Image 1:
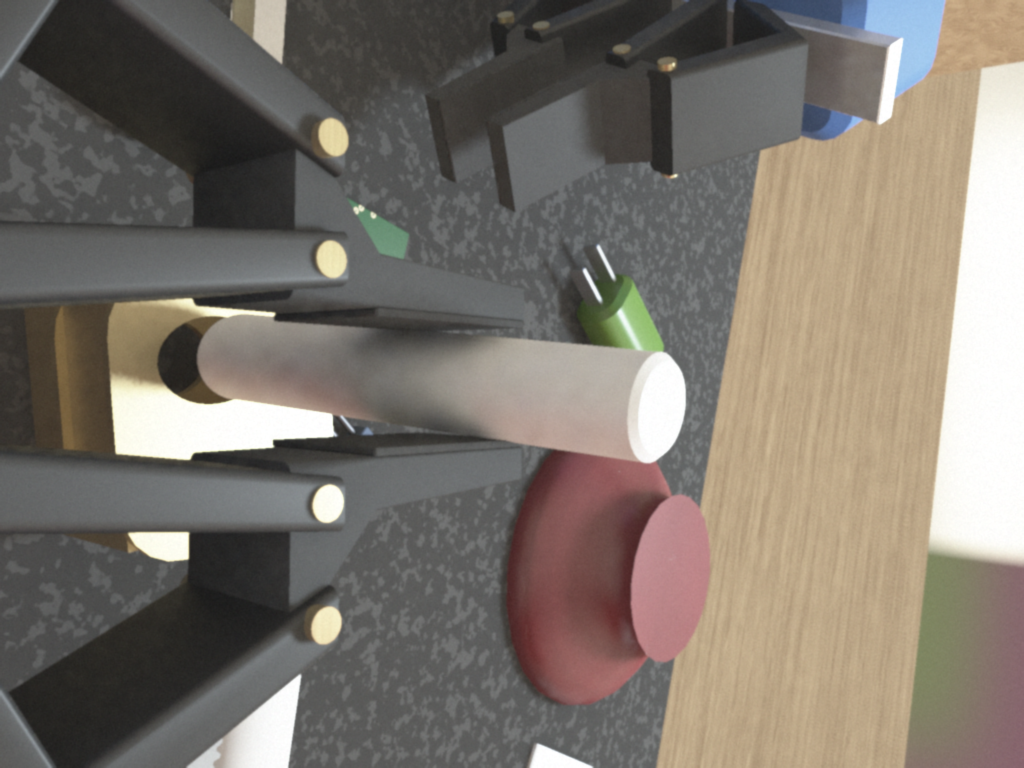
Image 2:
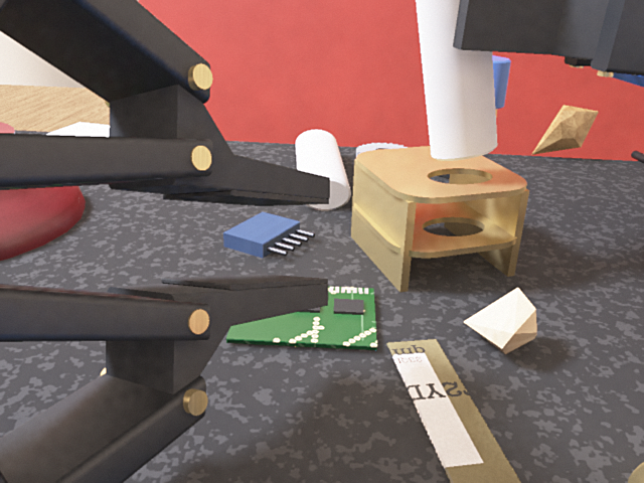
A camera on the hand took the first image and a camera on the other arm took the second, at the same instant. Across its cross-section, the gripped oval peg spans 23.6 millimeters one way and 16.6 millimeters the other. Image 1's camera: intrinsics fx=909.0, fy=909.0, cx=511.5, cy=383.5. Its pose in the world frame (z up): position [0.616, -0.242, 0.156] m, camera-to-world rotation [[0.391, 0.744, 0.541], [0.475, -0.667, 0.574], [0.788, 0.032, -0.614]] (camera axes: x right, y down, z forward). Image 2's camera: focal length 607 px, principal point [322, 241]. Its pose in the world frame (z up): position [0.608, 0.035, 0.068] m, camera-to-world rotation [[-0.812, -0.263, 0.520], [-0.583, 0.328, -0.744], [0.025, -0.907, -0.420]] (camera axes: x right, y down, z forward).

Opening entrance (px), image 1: [214, 360]
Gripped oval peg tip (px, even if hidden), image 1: [240, 356]
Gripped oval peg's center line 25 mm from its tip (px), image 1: [344, 369]
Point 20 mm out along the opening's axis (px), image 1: [278, 361]
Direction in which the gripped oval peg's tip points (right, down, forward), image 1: [-0.88, -0.11, 0.46]
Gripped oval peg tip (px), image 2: [464, 153]
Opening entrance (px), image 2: [460, 176]
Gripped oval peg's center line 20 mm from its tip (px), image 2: [460, 96]
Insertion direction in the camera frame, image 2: [-0.02, 0.91, 0.42]
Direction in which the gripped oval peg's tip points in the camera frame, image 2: [0.16, 0.91, 0.38]
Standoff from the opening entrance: 8.7 mm
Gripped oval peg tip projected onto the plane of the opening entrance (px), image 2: [461, 176]
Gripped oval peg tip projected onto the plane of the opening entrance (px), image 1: [213, 355]

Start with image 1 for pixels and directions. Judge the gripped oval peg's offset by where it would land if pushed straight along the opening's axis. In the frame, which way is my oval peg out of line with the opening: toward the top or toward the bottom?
top

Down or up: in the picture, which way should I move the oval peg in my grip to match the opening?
down

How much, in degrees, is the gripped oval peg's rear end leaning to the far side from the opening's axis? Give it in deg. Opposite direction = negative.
10

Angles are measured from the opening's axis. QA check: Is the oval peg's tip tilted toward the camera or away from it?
The tip is tilted 10° toward the camera.

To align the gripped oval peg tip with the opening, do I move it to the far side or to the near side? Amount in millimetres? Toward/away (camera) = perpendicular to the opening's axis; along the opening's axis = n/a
0.2 mm to the far side

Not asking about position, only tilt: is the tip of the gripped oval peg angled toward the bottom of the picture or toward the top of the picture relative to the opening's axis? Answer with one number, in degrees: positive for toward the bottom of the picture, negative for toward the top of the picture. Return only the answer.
-4

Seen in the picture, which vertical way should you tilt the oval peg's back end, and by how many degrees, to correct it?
Up, 4°

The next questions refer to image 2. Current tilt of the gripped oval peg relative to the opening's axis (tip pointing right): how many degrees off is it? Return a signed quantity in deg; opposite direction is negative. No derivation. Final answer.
11

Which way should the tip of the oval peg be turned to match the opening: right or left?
Left
